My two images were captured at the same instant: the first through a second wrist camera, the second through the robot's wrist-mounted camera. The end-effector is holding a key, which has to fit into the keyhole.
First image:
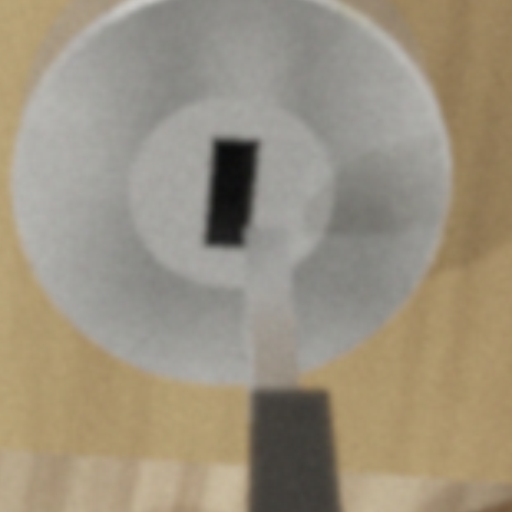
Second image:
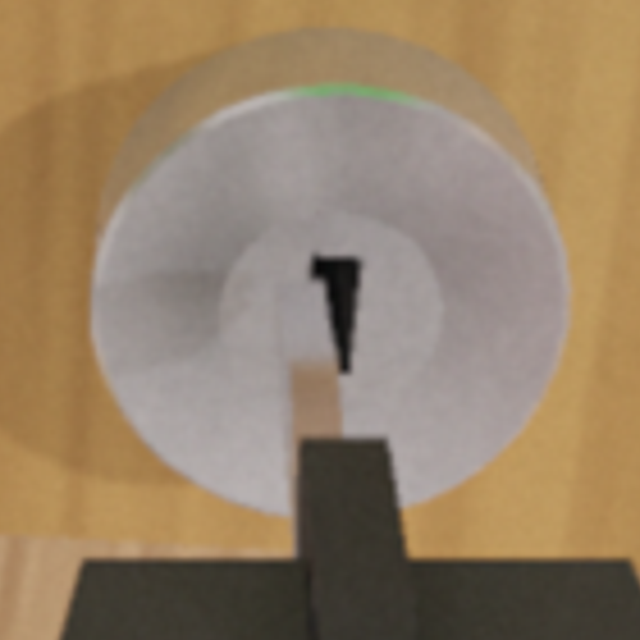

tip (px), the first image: (264, 258)
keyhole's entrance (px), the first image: (231, 193)
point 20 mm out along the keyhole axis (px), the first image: (238, 333)
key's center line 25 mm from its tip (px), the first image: (276, 458)
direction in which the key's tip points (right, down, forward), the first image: [0.02, -0.49, 0.87]
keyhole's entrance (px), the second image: (330, 315)
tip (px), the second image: (298, 297)
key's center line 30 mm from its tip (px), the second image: (327, 571)
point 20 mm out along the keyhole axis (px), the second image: (349, 483)
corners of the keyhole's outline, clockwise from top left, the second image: (310, 253), (363, 257), (350, 375), (298, 372)
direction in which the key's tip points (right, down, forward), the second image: [-0.02, -0.47, 0.88]
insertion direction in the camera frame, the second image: [-0.01, -0.47, 0.88]
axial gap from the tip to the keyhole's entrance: 3.6 mm
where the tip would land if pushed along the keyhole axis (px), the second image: (296, 270)
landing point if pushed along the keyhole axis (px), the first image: (262, 234)
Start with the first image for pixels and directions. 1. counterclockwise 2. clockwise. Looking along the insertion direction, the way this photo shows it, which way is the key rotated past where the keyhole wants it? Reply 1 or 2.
1
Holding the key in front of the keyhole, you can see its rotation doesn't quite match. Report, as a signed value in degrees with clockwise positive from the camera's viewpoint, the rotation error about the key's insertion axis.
-4 degrees
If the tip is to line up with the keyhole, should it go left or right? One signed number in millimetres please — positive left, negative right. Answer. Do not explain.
1.8
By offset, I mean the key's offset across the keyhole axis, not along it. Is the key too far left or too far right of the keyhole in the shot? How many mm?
Right, 1.8 mm
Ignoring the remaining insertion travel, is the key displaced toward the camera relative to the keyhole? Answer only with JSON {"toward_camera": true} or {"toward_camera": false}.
{"toward_camera": false}
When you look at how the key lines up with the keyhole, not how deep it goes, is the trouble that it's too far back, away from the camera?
Yes
